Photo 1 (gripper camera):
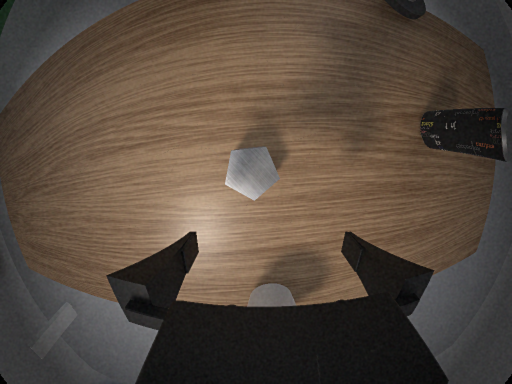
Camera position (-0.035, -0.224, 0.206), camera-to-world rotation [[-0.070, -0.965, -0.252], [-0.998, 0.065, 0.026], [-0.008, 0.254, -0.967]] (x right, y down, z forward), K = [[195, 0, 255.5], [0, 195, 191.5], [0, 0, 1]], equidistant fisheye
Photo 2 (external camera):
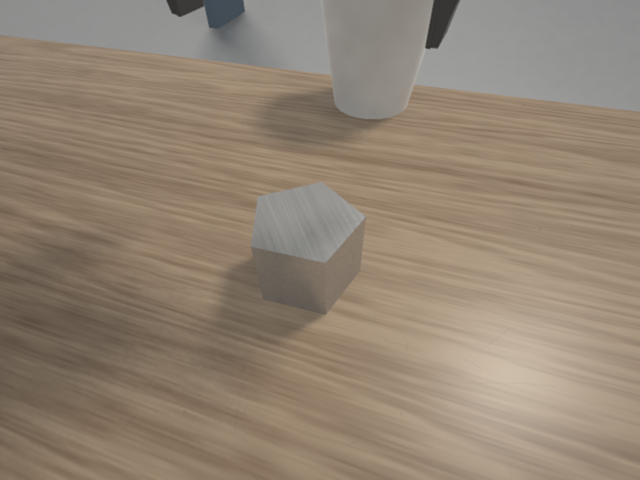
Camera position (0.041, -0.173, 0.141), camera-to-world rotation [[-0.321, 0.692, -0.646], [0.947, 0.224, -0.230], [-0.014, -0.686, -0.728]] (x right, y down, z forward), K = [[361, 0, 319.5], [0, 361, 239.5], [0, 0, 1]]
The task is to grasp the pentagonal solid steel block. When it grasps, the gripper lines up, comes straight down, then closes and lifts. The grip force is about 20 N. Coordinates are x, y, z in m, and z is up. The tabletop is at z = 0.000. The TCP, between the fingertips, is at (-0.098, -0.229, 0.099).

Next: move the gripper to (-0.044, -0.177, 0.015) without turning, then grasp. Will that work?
No

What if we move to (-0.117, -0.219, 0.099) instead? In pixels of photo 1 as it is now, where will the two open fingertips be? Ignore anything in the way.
(190, 265) and (326, 266)

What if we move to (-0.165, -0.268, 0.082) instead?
(262, 297) and (362, 288)

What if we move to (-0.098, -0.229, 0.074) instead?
(206, 226) and (331, 227)
